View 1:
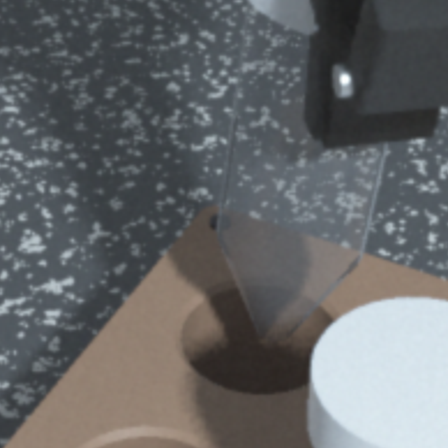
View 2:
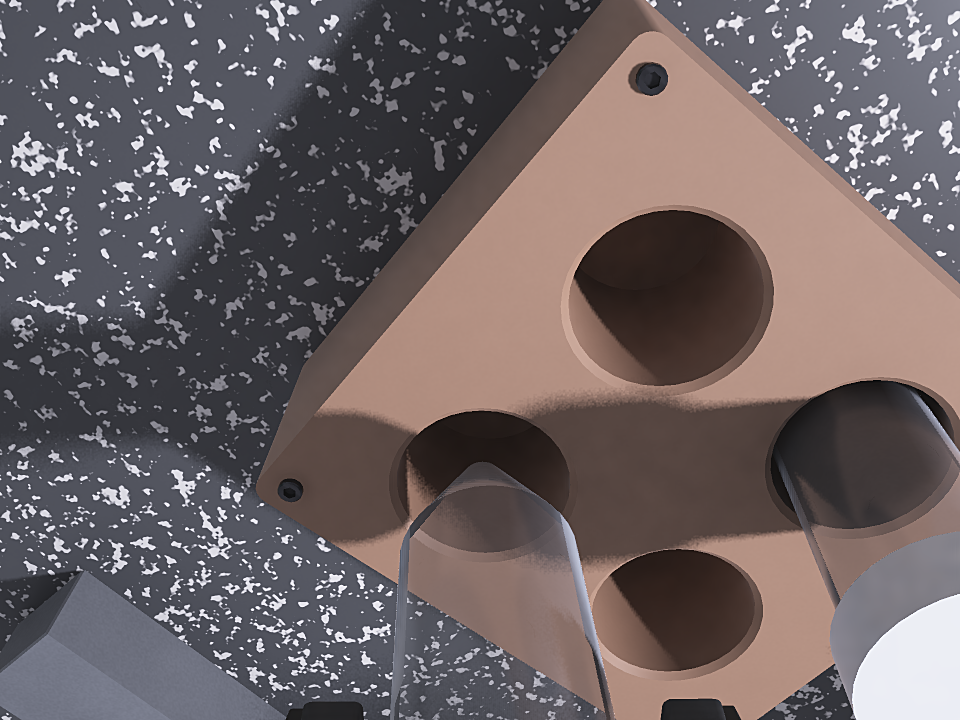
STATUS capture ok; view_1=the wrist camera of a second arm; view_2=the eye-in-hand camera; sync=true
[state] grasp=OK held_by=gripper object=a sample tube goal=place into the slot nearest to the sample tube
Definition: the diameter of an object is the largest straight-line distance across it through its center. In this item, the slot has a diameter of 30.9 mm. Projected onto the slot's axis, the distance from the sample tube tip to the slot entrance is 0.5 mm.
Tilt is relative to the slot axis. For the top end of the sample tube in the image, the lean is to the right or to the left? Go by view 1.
right
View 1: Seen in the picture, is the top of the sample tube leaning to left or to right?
right
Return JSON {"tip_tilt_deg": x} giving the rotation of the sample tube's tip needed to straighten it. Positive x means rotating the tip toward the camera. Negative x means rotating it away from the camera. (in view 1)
{"tip_tilt_deg": 3}
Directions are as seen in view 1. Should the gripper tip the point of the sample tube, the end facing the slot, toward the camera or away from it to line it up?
Toward the camera
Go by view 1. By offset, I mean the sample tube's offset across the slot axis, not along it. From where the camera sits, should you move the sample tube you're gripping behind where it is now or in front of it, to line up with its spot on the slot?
In front
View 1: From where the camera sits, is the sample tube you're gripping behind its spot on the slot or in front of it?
Behind
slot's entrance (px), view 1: (261, 333)
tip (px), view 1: (273, 329)
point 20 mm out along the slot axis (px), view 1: (264, 253)
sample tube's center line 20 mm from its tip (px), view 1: (287, 253)
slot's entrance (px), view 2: (483, 488)
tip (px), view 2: (482, 478)
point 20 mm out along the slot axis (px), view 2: (479, 563)
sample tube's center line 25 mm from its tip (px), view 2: (489, 563)
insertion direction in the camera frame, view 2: [0.03, -0.48, 0.88]
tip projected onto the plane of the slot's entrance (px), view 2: (482, 476)
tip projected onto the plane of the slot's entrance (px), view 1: (273, 331)
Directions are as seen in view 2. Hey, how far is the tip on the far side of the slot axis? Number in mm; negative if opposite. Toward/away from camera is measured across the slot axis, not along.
-3
